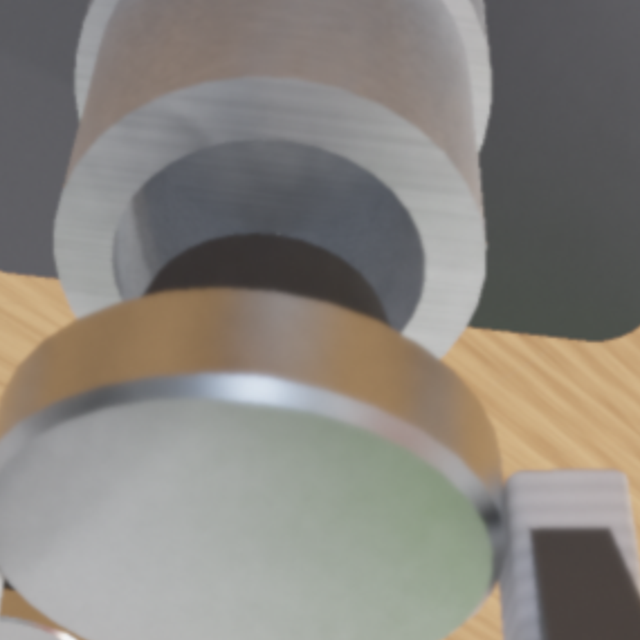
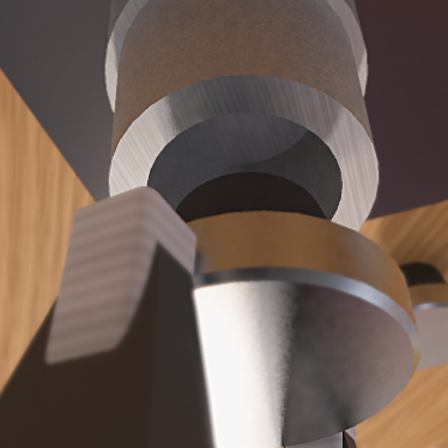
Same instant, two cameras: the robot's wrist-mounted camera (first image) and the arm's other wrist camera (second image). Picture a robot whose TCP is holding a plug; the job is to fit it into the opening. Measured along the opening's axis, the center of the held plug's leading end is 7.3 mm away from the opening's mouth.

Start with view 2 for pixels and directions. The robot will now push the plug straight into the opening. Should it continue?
Yes. It's lined up and straight, so slide it straight in.
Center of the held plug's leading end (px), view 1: (263, 334)
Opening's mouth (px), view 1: (267, 279)
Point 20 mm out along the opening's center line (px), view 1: (254, 444)
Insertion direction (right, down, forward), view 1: [0.06, -0.85, 0.53]
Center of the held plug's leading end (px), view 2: (247, 234)
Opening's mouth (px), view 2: (245, 197)
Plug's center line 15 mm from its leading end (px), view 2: (253, 317)
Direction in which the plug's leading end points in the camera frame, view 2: [-0.06, -0.86, 0.51]
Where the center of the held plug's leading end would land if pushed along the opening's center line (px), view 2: (245, 197)
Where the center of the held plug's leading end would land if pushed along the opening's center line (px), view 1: (268, 279)
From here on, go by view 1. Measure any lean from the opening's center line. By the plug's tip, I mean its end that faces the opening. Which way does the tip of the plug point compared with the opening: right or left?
Right
